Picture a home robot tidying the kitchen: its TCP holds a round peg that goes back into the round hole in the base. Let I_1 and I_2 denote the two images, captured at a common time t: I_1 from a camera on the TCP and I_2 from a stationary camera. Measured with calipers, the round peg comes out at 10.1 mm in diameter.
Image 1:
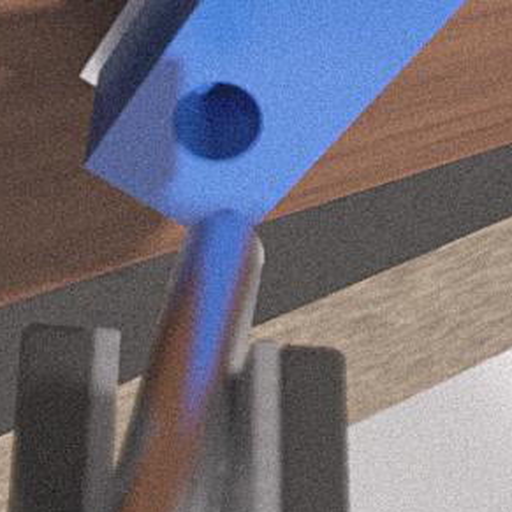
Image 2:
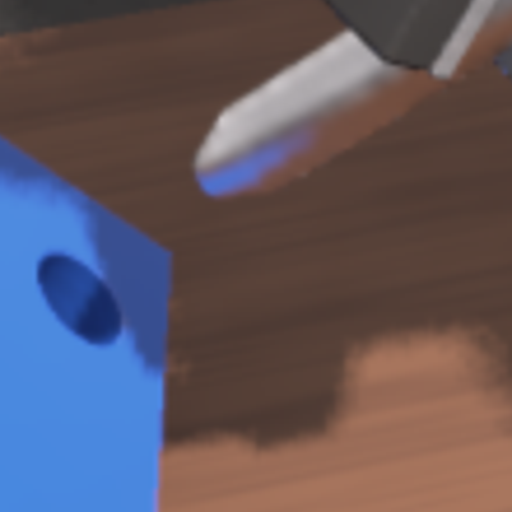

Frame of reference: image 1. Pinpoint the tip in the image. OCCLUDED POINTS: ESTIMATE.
(227, 227)
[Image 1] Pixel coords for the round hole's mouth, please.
(217, 124)
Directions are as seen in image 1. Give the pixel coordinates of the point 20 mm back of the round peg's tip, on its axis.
(204, 326)
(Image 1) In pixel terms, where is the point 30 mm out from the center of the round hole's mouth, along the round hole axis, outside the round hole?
(214, 267)
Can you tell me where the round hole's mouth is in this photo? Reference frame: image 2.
(82, 297)
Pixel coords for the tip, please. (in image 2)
(209, 176)
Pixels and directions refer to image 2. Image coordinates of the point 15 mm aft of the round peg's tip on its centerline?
(323, 104)
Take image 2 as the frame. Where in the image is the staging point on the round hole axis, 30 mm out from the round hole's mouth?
(271, 134)
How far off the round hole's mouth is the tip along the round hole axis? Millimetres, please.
22 mm
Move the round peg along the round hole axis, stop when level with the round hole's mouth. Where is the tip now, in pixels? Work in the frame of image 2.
(72, 295)
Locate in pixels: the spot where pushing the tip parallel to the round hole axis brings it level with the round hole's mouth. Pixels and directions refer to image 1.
(228, 126)
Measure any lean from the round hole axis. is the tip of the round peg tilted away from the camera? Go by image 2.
no
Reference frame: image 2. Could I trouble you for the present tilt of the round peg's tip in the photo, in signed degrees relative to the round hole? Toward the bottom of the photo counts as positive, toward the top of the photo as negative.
-8°
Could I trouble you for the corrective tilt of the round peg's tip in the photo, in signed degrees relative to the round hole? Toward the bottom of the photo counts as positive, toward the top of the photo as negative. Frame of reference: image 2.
+8°
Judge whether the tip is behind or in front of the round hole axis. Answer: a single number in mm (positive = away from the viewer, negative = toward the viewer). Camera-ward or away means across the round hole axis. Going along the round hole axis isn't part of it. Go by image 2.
-1
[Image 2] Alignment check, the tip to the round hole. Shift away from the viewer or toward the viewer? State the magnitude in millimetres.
1 mm away
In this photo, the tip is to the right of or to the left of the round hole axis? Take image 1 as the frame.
Right
